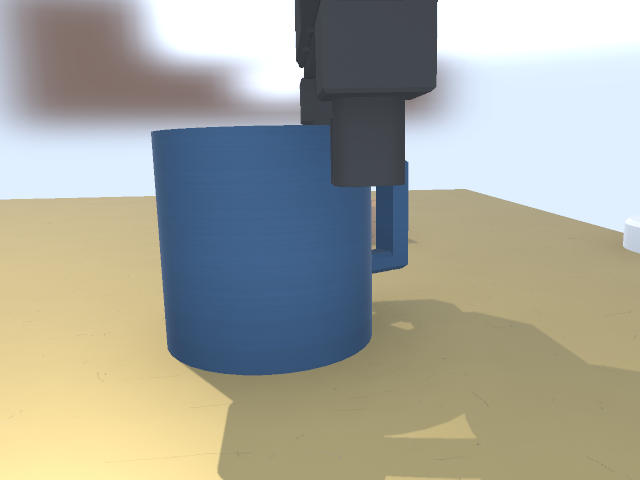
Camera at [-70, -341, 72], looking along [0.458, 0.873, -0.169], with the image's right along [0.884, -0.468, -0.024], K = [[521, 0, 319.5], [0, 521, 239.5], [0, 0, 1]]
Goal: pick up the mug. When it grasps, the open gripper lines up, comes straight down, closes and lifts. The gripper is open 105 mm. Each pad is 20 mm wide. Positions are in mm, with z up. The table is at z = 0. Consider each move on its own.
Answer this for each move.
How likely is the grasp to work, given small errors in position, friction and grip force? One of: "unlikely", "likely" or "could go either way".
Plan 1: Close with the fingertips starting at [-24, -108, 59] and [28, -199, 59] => likely
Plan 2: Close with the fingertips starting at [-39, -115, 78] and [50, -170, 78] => could go either way
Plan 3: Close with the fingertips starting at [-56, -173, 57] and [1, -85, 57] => unlikely
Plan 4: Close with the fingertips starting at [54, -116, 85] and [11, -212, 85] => unlikely
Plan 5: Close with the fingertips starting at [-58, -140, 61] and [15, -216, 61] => unlikely
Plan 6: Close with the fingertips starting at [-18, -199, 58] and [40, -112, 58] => likely
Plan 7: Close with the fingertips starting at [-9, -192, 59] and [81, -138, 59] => unlikely
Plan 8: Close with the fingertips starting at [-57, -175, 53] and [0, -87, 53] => unlikely
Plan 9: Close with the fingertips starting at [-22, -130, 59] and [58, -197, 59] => unlikely
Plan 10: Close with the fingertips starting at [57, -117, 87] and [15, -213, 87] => unlikely
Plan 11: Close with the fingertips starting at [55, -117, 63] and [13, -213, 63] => likely
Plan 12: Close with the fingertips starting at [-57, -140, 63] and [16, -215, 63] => unlikely
